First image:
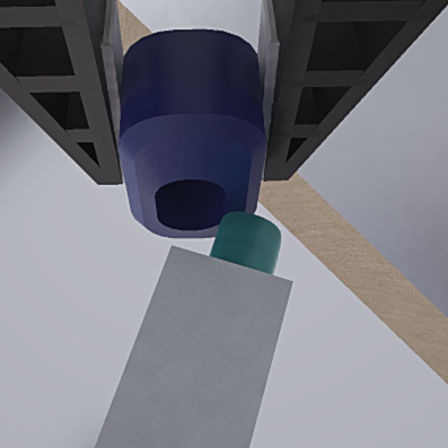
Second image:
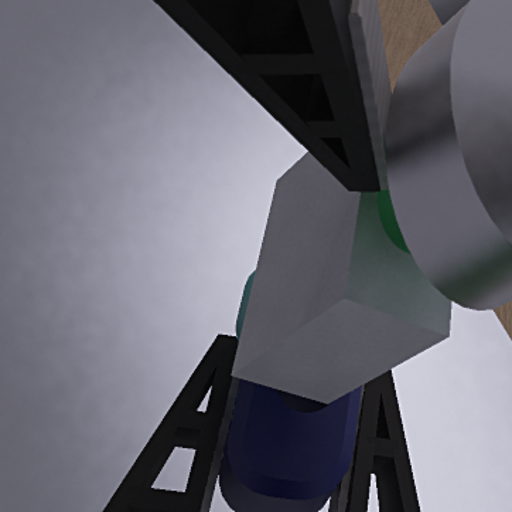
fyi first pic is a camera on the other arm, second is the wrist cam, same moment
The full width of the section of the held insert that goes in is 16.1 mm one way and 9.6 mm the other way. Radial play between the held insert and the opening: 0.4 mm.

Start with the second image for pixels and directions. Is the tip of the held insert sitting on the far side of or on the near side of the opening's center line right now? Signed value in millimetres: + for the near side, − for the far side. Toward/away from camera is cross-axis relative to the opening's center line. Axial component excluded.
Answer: -4.9
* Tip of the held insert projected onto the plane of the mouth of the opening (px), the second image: (263, 318)
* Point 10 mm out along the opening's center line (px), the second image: (322, 337)
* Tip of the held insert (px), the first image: (251, 236)
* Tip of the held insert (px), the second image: (265, 312)
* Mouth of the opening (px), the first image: (190, 206)

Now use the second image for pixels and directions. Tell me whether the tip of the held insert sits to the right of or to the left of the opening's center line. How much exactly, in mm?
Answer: 10.0 mm left

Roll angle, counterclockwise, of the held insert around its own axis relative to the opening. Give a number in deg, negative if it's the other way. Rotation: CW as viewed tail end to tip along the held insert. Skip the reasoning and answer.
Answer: 1
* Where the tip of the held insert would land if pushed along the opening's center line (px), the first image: (250, 223)

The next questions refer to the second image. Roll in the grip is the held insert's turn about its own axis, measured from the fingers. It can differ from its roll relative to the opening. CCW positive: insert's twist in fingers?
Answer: -2°

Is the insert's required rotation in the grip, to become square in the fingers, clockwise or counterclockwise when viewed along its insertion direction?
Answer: Counterclockwise
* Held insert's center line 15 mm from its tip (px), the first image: (222, 328)
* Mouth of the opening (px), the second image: (310, 363)
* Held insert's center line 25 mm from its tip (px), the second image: (342, 255)
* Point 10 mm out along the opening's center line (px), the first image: (192, 270)
